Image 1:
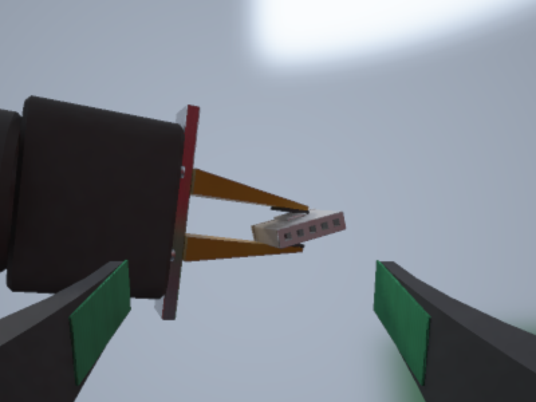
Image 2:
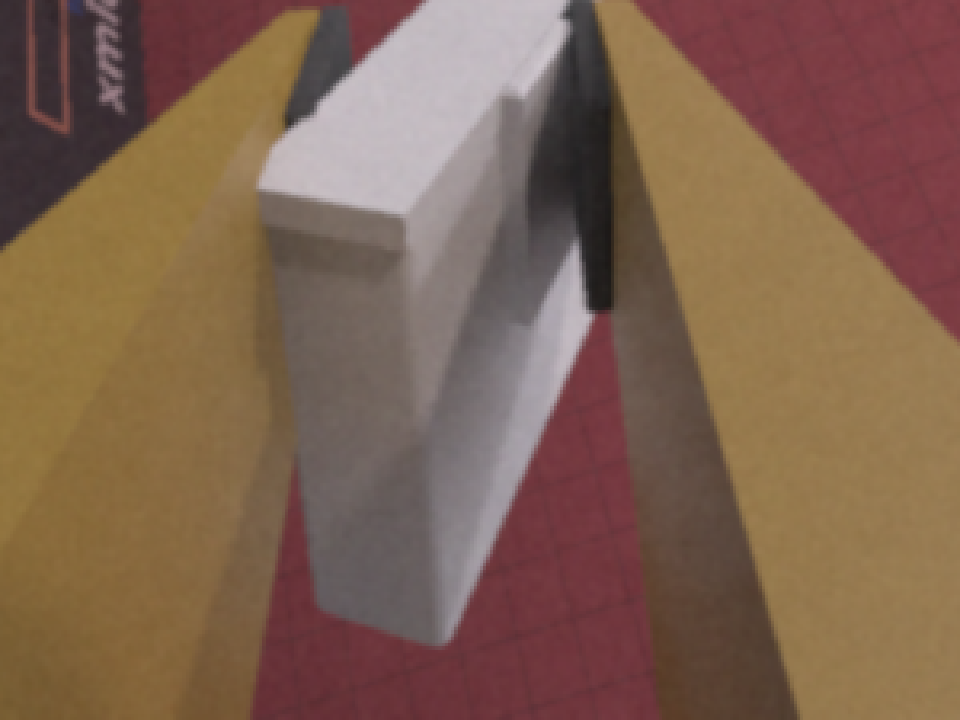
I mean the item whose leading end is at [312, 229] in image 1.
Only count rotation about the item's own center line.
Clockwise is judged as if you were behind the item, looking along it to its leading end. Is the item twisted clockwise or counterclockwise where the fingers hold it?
Clockwise
